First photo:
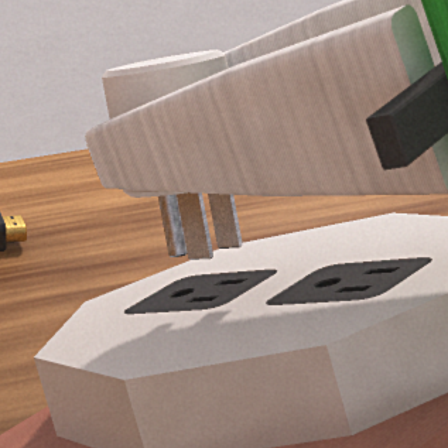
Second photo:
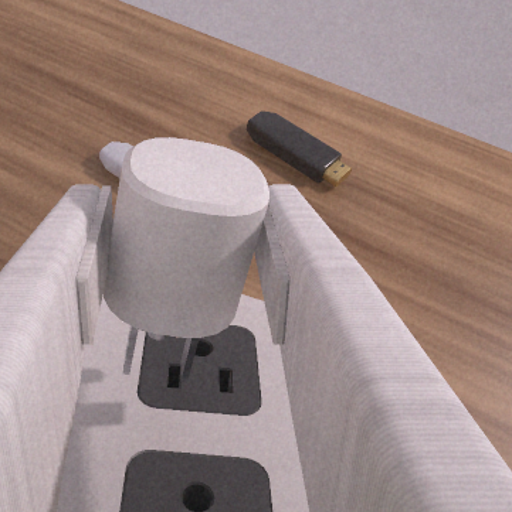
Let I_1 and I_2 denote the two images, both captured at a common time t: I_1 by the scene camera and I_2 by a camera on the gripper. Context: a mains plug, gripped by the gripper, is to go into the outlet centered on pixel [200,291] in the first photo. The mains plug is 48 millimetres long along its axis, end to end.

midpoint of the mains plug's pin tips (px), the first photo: (198, 254)
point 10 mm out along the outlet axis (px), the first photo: (189, 254)
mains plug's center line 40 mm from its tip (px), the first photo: (168, 93)
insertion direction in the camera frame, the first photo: [0.29, 0.96, 0.07]
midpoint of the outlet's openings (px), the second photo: (200, 363)
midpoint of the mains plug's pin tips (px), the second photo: (156, 352)
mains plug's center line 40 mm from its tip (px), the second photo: (189, 204)
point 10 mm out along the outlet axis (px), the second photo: (203, 332)
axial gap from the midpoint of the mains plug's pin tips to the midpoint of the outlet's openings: 13 mm
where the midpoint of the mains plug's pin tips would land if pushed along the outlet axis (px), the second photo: (153, 393)
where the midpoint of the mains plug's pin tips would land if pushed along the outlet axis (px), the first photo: (212, 304)
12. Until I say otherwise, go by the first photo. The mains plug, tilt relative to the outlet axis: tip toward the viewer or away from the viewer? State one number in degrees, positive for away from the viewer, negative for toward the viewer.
-4
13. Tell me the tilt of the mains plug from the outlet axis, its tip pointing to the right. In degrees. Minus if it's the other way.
-6
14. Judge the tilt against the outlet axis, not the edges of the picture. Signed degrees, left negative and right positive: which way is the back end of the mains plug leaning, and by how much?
+6°
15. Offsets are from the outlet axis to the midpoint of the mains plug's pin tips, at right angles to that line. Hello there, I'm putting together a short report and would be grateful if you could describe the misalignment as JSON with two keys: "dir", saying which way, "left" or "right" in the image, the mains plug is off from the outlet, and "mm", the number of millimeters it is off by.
{"dir": "right", "mm": 2}
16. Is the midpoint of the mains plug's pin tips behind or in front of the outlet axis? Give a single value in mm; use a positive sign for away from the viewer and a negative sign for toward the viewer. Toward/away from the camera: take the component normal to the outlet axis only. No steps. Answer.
-16
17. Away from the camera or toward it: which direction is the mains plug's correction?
Away from the camera.
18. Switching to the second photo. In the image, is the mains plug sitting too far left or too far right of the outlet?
Left
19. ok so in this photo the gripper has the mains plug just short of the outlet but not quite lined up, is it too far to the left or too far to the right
too far to the left
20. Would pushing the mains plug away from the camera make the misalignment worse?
No
